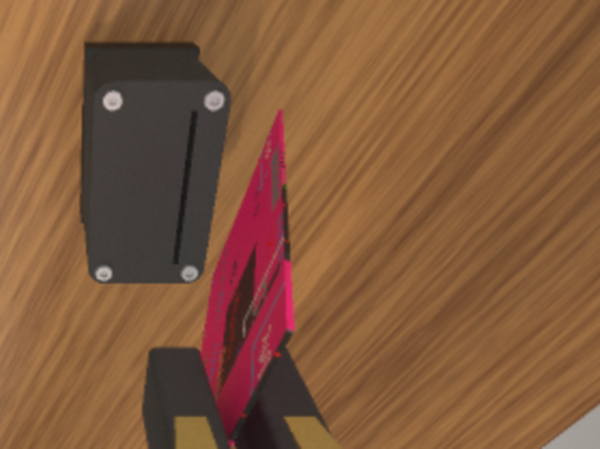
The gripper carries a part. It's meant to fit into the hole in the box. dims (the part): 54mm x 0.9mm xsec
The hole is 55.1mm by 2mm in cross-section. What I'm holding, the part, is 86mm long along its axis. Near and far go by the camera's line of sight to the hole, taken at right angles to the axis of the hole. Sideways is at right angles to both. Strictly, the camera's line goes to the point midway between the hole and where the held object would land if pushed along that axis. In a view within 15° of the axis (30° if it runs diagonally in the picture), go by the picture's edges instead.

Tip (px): (244, 199)
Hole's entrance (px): (184, 193)
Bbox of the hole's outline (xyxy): [172, 112, 198, 263]
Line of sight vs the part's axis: 27 degrees
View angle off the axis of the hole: 29 degrees
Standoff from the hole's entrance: 23 mm
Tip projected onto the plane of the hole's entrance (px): (221, 166)
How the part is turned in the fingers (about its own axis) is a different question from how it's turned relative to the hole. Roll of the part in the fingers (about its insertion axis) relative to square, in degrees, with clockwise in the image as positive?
9°
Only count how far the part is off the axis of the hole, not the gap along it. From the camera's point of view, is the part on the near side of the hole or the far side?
The near side.
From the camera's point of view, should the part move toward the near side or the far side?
Toward the far side.
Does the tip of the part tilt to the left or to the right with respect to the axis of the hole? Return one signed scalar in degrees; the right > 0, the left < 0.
17
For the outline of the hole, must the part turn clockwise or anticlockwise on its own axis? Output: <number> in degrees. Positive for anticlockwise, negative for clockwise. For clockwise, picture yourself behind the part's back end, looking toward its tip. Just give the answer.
9
